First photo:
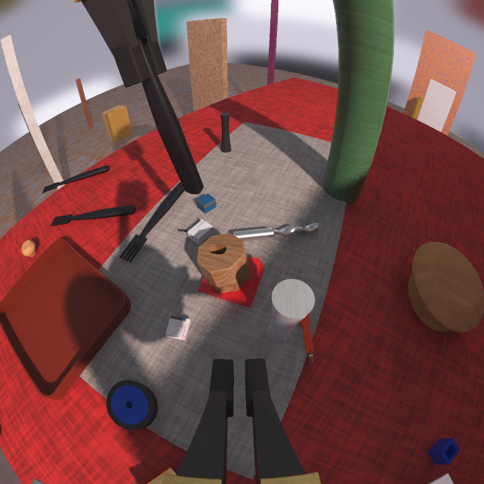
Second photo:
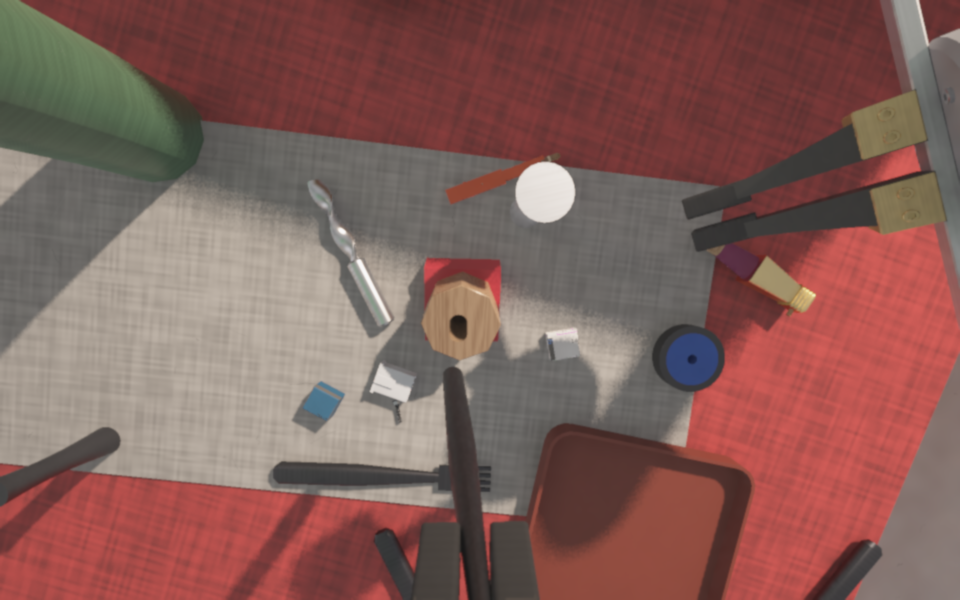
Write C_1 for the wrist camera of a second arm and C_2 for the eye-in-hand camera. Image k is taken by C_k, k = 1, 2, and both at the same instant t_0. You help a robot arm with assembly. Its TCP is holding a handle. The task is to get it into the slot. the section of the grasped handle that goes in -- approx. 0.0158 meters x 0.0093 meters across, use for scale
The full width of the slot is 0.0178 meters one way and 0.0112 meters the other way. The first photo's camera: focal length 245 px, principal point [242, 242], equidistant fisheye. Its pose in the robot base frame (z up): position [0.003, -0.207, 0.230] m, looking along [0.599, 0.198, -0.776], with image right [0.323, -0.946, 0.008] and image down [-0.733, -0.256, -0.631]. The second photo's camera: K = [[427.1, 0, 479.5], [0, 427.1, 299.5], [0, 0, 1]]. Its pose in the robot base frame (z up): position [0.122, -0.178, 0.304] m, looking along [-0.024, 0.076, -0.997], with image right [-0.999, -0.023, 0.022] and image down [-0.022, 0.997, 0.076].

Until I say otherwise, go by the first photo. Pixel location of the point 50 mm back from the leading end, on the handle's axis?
[172, 136]
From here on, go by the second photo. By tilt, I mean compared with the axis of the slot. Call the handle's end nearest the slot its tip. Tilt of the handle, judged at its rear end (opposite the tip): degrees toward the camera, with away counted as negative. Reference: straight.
2.3°
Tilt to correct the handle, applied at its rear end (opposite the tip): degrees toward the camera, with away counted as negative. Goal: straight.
-2.3°
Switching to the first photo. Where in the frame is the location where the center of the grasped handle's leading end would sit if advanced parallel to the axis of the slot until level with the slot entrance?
[217, 249]
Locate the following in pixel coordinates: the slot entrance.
[217, 249]
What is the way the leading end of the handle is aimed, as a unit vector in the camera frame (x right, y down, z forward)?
[0.19, 0.59, 0.78]
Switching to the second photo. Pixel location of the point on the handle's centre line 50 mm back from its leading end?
[460, 441]
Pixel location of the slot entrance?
[458, 328]
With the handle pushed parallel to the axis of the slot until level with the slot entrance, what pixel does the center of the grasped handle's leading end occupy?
[457, 328]
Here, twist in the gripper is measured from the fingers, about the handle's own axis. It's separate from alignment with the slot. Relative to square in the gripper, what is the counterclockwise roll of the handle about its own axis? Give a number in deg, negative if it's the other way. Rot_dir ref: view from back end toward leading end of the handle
1.9
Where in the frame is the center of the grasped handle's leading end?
[452, 379]
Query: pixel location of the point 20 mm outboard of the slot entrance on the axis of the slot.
[457, 340]
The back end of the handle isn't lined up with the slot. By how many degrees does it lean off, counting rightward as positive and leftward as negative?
+5.4°
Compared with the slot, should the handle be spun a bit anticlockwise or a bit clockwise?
clockwise
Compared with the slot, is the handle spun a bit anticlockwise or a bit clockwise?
anticlockwise
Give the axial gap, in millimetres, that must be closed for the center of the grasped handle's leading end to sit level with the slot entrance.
67.4 mm
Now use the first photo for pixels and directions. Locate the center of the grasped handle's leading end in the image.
[195, 191]
